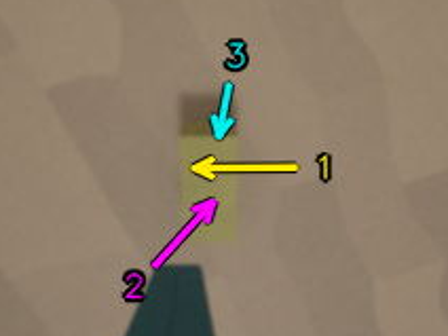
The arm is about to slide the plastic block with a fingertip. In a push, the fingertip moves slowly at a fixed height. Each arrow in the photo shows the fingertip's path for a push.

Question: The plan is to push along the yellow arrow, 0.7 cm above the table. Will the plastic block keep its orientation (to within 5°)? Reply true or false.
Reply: false
